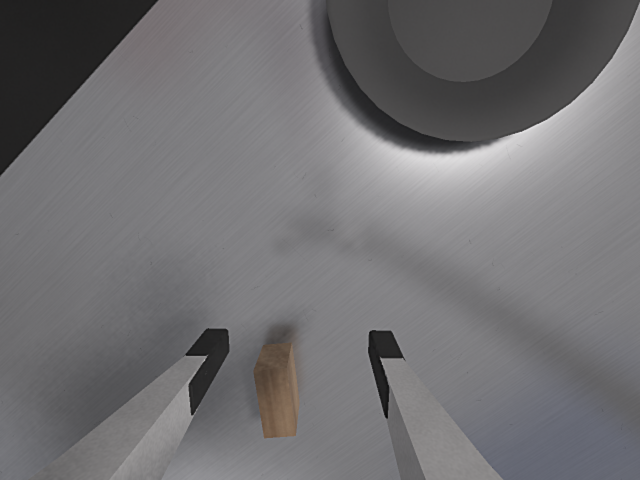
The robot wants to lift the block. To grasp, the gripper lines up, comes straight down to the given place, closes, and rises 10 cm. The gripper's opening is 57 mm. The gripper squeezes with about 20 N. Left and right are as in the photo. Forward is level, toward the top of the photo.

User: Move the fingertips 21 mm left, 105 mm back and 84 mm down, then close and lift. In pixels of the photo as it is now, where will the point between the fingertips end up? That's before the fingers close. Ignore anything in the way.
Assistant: (283, 407)

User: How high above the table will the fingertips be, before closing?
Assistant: 4 mm

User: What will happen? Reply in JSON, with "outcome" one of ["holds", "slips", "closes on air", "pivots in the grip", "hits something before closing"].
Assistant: {"outcome": "holds"}

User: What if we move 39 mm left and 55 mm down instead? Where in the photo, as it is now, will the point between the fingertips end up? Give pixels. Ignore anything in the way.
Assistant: (242, 291)

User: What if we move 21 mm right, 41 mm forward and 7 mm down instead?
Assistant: (350, 240)

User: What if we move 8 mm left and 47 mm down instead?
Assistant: (291, 297)

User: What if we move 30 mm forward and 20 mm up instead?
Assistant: (291, 288)

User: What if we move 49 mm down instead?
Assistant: (306, 295)

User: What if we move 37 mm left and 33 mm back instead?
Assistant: (214, 409)

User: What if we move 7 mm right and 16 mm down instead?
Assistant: (315, 322)

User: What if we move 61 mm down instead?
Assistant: (307, 288)
